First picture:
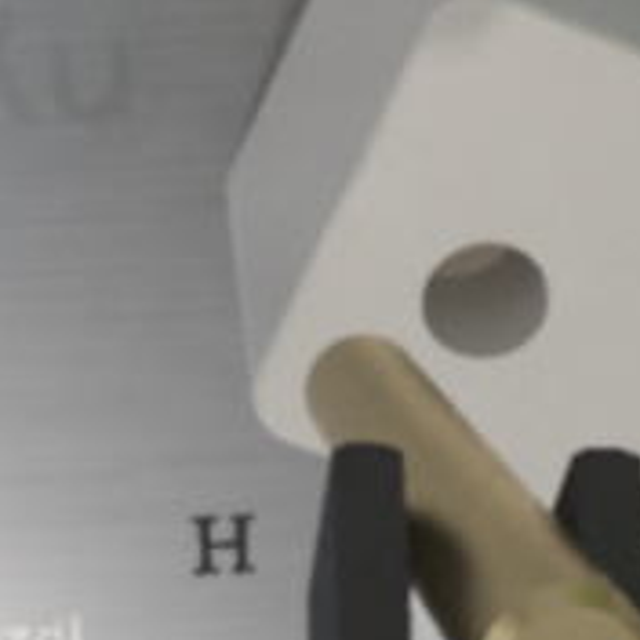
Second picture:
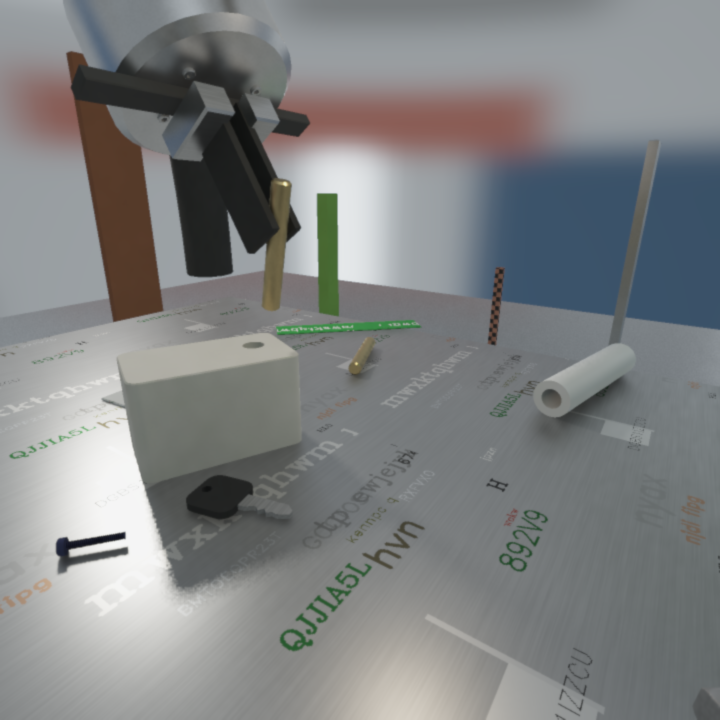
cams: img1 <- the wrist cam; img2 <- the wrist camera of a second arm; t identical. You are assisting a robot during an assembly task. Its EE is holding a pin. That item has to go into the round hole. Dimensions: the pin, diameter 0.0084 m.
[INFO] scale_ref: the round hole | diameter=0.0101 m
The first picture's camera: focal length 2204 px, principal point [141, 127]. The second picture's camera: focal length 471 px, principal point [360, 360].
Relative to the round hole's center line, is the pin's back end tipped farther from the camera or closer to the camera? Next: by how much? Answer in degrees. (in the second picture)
13° closer
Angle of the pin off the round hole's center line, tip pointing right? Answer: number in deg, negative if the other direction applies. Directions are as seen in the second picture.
-7
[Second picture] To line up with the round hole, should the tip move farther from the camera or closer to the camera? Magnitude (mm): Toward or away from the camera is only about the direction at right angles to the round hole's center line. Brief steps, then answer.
The second picture: tip at [270, 307], round hole at [253, 345]
The first picture: tip at [361, 389], round hole at [485, 301]
Let g be the gap along the axis, d the offset away from the second picture's camera, and s the offset to the right in the second picture
s ≈ 8.9 mm
In the second picture it looks 16.8 mm out along the axis: 0.95 g + 0.3 d - 0.01 s = 16.8
In the first picture it looks -10.4 mm across the axis (right is positive): -0.89 d - 0.46 s = -10.4
Solving: g = 15.5 mm, d = 7.1 mm
Answer: 7.1 mm closer
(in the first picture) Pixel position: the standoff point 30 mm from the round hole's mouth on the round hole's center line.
[558, 500]
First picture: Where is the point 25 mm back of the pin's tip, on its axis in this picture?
[431, 484]
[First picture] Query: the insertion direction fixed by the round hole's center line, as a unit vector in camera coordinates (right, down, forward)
[-0.01, -0.36, 0.93]
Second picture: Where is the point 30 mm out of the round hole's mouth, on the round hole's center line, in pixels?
[248, 279]
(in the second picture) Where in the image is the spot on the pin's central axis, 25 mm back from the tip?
[275, 256]
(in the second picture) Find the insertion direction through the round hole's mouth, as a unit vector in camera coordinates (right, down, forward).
[-0.01, 0.94, 0.34]
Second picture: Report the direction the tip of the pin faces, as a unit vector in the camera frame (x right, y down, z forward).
[-0.18, 0.84, 0.51]
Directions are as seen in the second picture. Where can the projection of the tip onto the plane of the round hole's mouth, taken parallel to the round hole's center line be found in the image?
[272, 339]
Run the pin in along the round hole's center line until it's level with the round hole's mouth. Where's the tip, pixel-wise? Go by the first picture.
[340, 296]
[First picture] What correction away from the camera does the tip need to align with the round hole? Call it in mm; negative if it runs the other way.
3.9
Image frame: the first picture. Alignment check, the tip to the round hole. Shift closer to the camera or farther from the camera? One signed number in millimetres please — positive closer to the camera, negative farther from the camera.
-3.9
